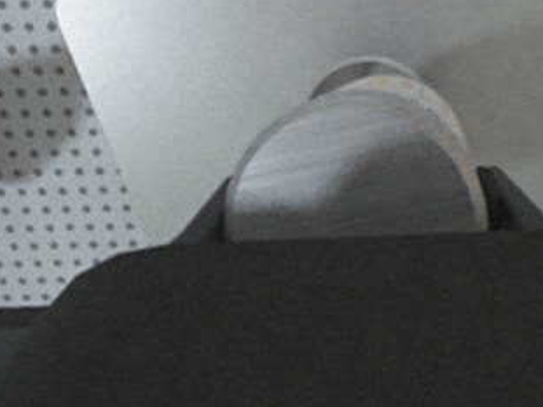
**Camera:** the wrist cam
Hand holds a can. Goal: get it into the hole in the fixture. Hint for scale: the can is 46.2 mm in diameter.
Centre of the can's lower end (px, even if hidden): [387, 148]
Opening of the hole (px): [368, 125]
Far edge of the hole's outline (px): [375, 184]
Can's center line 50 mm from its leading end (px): [373, 182]
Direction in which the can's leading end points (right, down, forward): [0.10, -0.17, 0.98]
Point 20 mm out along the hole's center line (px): [369, 143]
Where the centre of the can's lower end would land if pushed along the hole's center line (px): [382, 113]

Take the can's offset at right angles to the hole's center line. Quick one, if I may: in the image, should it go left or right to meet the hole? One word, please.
left

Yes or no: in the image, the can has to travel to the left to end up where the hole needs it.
Yes

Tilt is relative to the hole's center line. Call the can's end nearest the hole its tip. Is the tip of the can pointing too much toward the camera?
No

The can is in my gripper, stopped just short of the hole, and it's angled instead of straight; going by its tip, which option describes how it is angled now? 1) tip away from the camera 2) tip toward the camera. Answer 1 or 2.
1

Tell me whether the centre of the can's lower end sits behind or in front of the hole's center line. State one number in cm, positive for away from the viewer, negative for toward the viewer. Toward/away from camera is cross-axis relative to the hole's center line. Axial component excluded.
-0.40

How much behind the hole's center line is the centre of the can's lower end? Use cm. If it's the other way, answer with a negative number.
-0.40

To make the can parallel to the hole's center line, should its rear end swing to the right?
Yes

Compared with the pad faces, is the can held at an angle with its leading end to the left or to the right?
Right
